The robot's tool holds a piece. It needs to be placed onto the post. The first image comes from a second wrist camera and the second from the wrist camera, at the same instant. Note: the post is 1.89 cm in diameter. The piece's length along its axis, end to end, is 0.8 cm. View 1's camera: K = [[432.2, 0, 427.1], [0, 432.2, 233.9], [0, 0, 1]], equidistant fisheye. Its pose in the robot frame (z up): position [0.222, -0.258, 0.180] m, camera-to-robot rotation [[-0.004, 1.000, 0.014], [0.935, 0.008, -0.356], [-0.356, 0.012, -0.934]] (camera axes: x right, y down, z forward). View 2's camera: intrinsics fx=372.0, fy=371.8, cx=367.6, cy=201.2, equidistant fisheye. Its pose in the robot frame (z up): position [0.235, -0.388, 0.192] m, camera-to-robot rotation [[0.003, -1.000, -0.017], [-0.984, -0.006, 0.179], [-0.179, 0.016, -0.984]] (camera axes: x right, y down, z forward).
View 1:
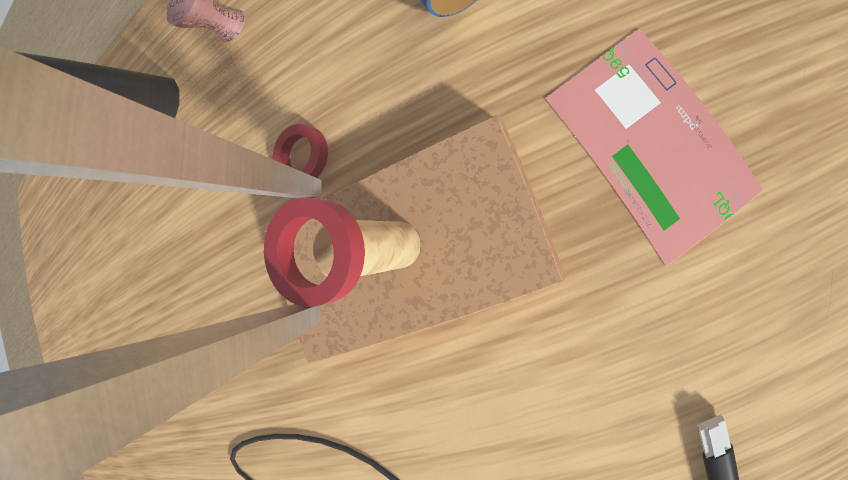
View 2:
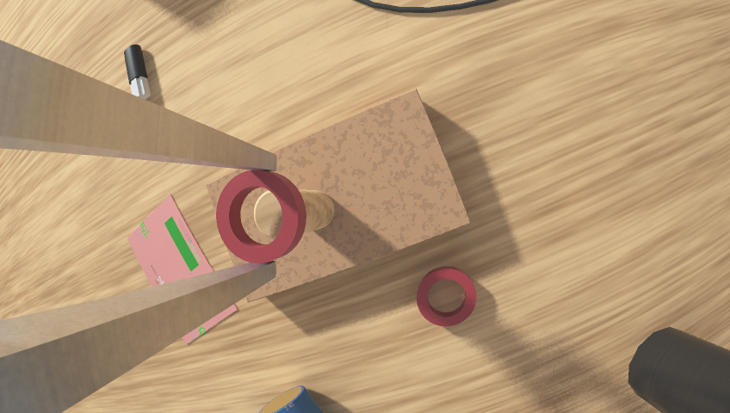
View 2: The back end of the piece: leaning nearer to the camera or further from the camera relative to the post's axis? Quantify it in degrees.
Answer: 0.0°
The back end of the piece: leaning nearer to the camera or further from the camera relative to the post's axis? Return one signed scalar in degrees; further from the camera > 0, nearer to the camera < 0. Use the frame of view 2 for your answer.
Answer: 0.0
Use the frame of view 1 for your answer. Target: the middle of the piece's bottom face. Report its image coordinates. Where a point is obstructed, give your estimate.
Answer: (320, 251)
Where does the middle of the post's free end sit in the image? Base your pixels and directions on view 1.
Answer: (335, 250)
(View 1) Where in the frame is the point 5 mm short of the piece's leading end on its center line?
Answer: (310, 252)
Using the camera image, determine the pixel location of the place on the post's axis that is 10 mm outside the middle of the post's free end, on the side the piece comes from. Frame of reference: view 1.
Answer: (316, 251)
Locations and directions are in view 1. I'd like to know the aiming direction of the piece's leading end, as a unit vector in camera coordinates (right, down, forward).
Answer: [0.36, -0.01, 0.93]
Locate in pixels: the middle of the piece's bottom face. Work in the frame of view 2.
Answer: (265, 215)
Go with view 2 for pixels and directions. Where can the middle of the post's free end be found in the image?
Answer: (275, 214)
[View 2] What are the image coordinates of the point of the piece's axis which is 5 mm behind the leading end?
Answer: (258, 216)
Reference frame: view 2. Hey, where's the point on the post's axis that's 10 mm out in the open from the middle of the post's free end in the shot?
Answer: (262, 215)
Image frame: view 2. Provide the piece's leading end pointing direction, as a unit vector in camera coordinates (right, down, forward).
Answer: [0.18, -0.02, 0.98]
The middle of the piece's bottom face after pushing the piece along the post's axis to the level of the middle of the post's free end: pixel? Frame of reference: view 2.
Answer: (275, 214)
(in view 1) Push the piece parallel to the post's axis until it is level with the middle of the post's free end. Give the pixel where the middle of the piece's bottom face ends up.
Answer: (335, 250)
